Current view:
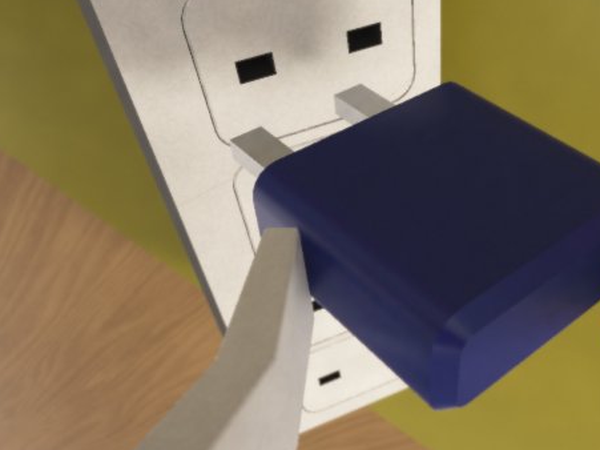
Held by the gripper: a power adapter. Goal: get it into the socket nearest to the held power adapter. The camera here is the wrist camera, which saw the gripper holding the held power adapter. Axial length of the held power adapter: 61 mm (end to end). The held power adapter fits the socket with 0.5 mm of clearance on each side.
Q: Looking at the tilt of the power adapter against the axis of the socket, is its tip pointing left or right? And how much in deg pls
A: 17° left

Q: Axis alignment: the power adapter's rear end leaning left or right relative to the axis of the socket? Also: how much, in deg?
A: 17° right

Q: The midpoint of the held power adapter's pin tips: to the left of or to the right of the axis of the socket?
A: left

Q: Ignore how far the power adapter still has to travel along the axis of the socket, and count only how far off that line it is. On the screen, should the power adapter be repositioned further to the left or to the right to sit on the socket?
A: It should be repositioned further to the right.

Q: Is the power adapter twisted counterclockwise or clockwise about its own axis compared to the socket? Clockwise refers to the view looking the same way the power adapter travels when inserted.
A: clockwise

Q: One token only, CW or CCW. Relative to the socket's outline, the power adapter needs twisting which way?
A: CCW

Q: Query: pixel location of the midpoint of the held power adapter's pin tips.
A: [298, 118]

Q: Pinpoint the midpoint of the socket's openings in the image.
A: [311, 52]

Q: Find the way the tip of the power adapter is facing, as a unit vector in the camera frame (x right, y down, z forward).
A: [-0.67, -0.53, 0.52]

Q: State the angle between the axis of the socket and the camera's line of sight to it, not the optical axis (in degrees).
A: 35

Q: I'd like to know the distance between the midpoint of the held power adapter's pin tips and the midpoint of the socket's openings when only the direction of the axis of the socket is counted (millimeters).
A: 13.5

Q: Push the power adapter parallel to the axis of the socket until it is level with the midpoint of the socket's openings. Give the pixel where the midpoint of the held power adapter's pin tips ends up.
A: [274, 78]

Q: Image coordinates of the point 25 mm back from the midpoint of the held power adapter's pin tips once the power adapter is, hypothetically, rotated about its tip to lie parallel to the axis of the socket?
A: [349, 207]
